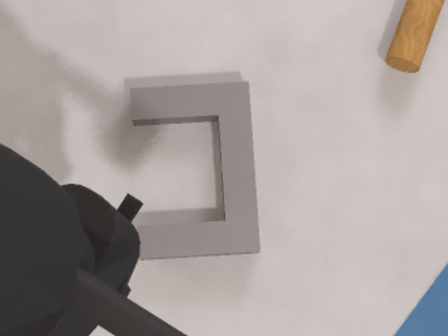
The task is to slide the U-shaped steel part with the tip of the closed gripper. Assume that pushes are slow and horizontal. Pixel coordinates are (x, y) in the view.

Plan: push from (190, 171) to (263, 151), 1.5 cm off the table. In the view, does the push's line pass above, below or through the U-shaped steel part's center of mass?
Through it

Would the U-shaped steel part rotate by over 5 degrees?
No
